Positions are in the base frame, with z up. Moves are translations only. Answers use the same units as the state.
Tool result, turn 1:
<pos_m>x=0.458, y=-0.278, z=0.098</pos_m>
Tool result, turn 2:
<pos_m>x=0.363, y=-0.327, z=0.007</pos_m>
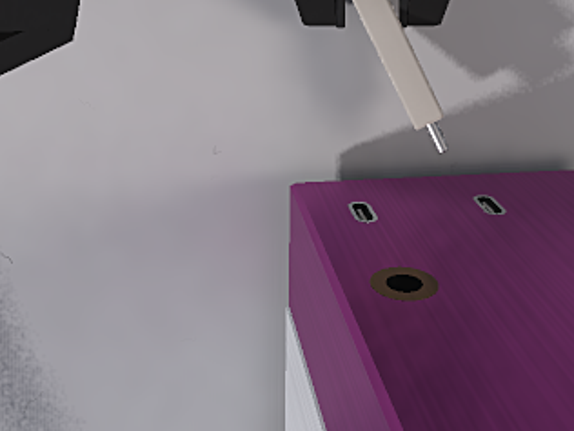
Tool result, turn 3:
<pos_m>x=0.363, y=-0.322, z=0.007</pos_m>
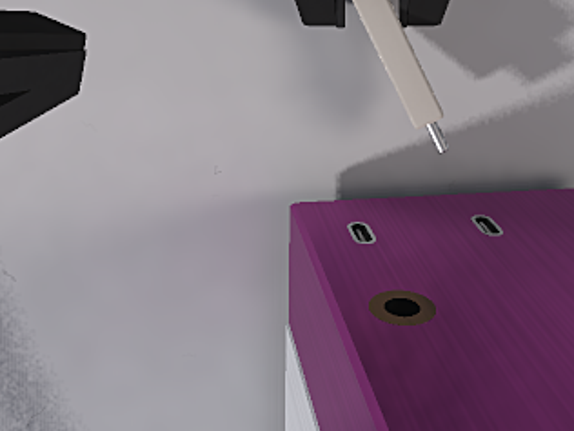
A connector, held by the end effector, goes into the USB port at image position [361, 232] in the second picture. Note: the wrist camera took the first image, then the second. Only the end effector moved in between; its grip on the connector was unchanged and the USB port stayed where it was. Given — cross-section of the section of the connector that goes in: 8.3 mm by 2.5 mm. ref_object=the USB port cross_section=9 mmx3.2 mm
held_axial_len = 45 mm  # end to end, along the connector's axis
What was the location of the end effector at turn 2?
x=0.363, y=-0.327, z=0.007
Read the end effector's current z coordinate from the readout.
0.007
